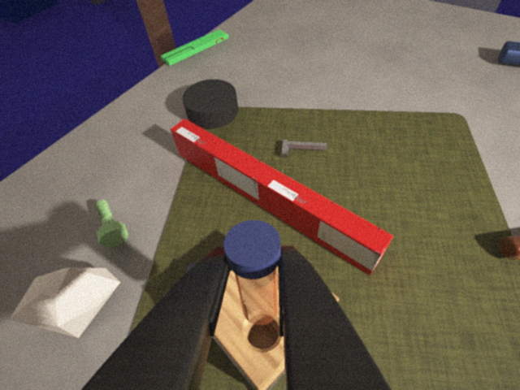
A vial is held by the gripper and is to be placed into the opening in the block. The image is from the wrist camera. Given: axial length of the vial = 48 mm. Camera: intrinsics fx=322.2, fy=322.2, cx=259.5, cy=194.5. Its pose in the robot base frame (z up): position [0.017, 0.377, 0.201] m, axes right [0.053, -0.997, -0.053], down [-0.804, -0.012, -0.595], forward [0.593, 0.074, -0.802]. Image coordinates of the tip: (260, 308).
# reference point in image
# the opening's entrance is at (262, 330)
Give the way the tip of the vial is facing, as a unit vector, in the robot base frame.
[-0.12, -0.01, -0.99]
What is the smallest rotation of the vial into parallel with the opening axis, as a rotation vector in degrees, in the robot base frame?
[0, -7, 0]
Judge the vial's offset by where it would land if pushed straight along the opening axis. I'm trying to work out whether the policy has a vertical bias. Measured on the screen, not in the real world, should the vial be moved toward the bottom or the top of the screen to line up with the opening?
Bottom
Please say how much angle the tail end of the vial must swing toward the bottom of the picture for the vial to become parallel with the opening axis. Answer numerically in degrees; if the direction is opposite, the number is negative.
7
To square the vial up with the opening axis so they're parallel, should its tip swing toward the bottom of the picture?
No
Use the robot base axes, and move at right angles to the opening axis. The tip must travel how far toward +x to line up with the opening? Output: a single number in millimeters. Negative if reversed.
-1
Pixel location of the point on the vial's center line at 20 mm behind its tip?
(257, 285)
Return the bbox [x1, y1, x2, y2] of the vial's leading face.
[244, 294, 276, 324]
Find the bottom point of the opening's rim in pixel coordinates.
(262, 348)
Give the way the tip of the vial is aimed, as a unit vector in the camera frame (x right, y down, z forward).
[0.05, 0.69, 0.72]
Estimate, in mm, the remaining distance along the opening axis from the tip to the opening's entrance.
Can't tell exactly from nearly end-on: about 19 to 37 mm. A side view would help.
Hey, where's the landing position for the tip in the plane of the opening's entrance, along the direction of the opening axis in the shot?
(263, 327)
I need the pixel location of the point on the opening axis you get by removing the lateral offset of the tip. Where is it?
(258, 311)
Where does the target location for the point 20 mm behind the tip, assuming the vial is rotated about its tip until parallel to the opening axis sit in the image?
(257, 291)
